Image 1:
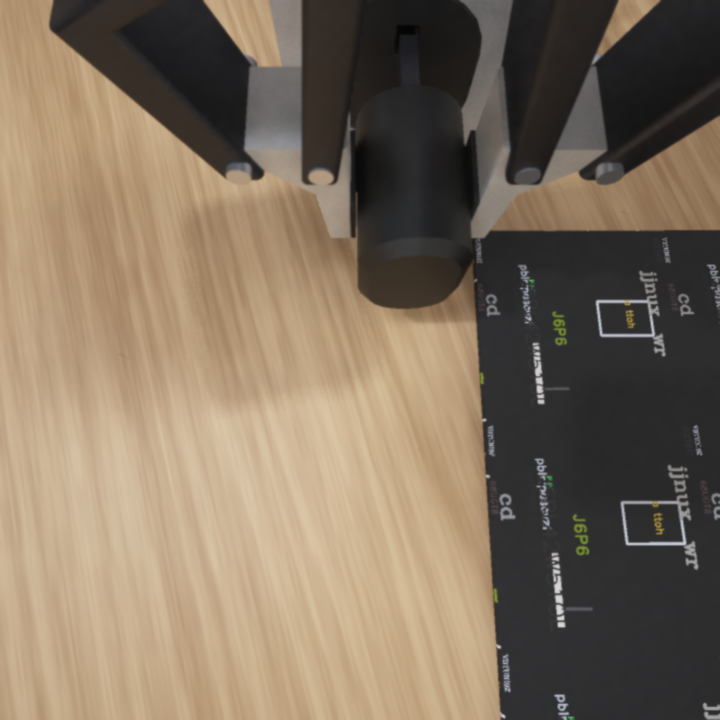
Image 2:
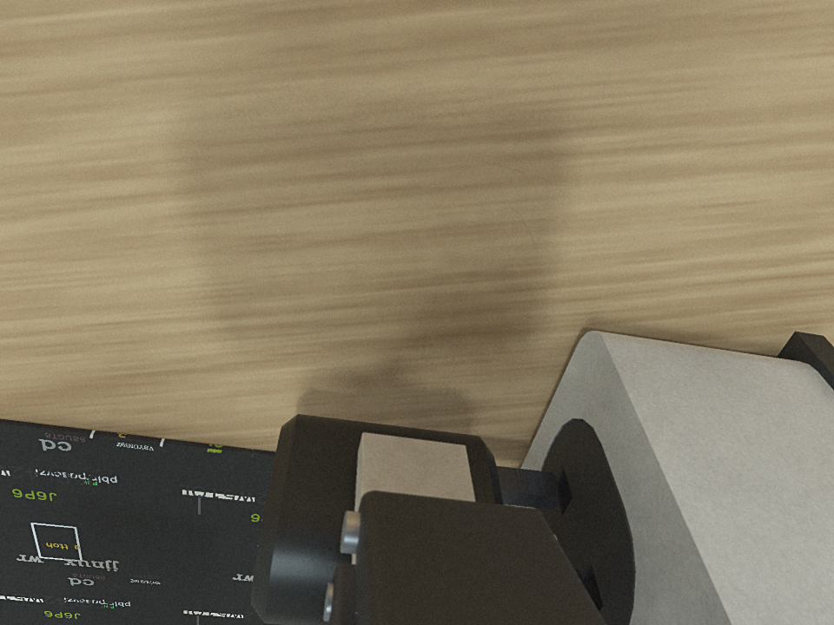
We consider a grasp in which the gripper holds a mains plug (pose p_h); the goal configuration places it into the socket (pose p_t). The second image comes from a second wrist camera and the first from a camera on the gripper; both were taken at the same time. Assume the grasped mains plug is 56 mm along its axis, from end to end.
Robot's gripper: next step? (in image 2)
It's lined up and straight, so slide it straight in.
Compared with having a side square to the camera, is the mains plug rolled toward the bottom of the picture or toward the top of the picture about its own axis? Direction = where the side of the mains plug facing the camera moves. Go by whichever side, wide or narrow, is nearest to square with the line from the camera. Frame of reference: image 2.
Up
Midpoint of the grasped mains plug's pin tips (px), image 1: [403, 82]
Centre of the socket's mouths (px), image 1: [402, 78]
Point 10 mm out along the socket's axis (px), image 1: [404, 111]
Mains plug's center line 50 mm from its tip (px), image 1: [410, 260]
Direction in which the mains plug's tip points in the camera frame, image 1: [-0.01, -0.97, 0.22]
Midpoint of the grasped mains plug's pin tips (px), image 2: [567, 538]
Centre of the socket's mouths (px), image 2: [575, 537]
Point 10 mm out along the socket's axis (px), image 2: [525, 532]
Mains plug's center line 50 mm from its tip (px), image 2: [304, 512]
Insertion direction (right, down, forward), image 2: [0.98, 0.14, 0.14]
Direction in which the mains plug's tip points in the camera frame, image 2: [0.98, 0.14, 0.14]
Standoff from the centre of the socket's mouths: 1.6 mm
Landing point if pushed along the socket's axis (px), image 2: [575, 539]
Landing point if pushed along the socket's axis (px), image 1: [402, 77]
